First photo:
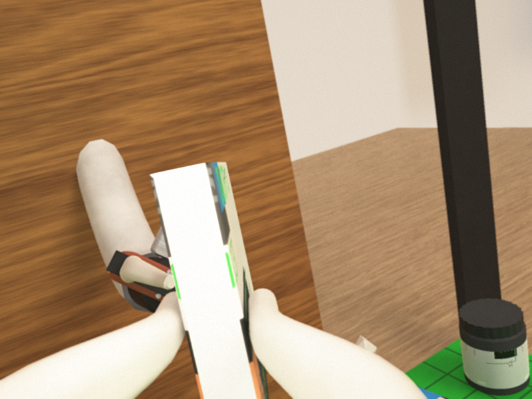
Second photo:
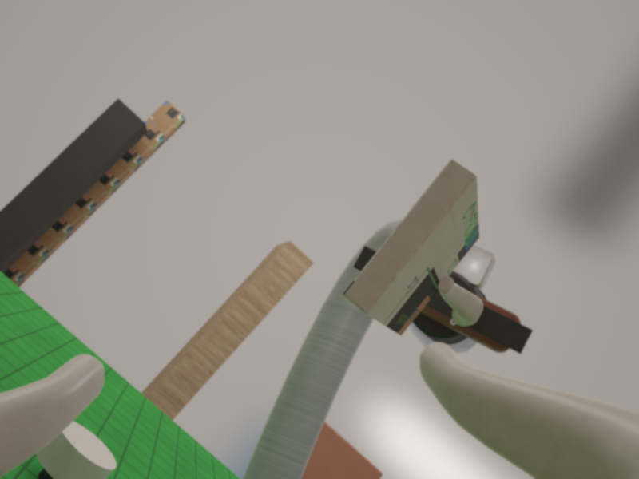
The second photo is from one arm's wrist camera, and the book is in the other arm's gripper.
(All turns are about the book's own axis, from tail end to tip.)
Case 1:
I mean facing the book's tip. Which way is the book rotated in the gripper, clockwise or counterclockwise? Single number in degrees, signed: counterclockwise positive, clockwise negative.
-11
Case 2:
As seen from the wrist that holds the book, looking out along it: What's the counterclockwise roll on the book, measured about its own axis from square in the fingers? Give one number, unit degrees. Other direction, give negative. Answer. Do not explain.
11
